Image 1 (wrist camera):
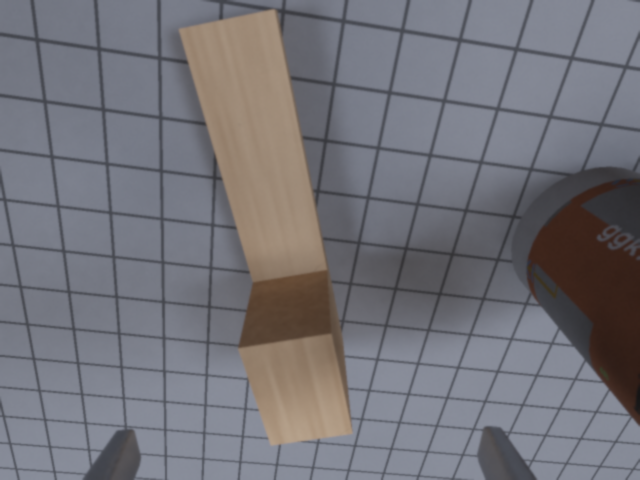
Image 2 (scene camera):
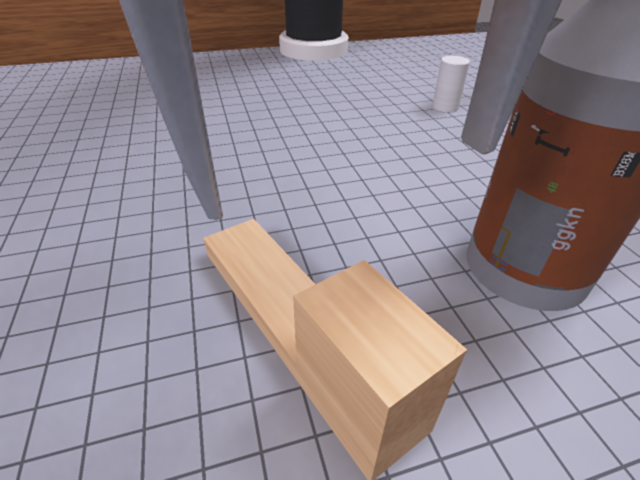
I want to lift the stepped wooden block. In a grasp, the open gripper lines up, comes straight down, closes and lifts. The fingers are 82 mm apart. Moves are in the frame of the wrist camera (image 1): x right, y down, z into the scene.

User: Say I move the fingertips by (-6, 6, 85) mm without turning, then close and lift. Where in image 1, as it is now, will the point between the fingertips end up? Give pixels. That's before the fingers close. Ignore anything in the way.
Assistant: (300, 366)

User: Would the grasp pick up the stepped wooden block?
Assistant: Yes.

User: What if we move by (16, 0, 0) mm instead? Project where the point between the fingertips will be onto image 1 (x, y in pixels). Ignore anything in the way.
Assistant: (377, 442)

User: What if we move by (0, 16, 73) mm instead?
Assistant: (314, 398)

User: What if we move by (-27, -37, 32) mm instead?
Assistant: (227, 277)

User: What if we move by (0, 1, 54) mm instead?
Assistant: (313, 376)

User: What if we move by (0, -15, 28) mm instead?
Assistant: (312, 351)

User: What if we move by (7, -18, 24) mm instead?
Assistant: (336, 344)
